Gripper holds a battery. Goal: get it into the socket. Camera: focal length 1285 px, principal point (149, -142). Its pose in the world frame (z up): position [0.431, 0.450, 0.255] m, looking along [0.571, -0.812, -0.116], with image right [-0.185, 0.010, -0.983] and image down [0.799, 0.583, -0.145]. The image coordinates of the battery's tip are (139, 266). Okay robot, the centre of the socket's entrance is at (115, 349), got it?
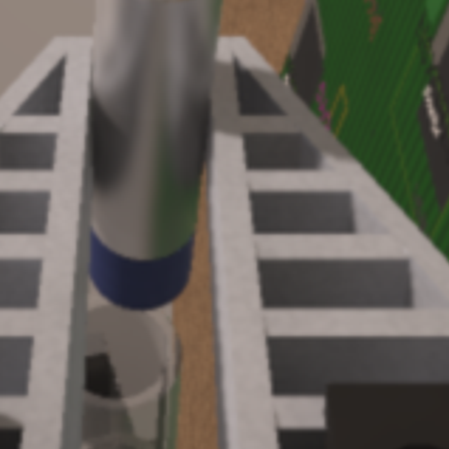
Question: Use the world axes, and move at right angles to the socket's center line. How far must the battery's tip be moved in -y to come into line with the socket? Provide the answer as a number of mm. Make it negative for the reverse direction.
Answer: -1.7
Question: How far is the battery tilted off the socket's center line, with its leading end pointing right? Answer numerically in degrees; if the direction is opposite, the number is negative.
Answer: -1
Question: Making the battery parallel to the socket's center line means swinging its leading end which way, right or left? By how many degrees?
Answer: right, 1°
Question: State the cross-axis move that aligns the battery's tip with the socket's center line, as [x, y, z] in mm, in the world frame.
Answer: [0.4, 1.7, 2.3]
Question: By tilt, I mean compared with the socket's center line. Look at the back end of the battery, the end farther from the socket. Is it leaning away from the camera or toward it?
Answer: Toward it
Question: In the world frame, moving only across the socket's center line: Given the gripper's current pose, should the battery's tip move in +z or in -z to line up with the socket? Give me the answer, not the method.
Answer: +z
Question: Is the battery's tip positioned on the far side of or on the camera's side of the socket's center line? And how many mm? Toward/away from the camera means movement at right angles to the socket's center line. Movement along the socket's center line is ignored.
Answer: far side, 1.7 mm
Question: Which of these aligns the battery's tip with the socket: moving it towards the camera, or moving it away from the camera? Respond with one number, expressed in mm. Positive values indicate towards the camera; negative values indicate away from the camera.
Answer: 1.7
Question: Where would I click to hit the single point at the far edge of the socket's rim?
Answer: (117, 303)
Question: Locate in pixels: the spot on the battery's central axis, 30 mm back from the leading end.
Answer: (154, 69)
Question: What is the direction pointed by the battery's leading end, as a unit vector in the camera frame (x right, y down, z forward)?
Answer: [-0.05, 0.78, 0.63]
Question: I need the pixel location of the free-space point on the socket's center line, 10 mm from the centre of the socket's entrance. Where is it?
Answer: (116, 291)
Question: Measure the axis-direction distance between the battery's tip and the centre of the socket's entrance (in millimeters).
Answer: 11.7 mm
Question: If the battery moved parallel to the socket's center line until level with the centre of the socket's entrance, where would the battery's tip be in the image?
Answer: (137, 335)
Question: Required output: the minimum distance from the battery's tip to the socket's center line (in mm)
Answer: 2.9 mm
